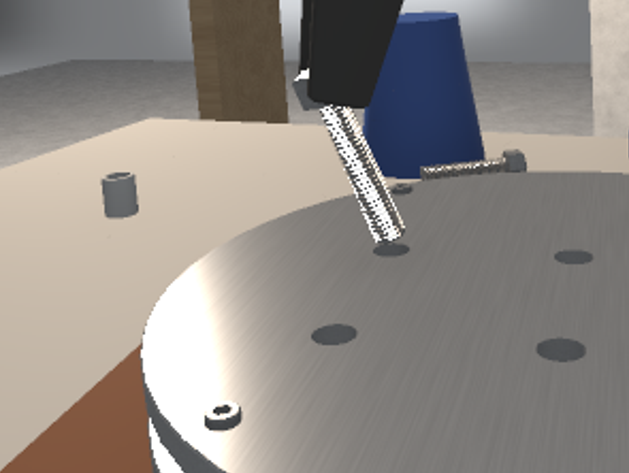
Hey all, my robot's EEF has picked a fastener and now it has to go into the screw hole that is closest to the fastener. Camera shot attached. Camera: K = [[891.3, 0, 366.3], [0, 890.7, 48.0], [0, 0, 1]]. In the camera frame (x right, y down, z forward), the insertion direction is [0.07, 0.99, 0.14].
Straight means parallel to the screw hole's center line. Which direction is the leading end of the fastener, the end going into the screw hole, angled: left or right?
right

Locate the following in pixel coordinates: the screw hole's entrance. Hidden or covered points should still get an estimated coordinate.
x=391, y=250

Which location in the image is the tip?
x=390, y=236

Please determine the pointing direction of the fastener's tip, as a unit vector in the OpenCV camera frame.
[0.38, 0.91, 0.18]

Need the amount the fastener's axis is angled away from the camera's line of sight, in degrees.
68

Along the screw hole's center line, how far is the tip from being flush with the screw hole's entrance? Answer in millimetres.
3.4 mm

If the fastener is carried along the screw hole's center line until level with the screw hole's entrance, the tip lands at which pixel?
x=391, y=249

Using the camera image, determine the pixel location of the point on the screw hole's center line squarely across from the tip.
x=390, y=236

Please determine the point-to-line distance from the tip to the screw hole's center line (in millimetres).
0.5
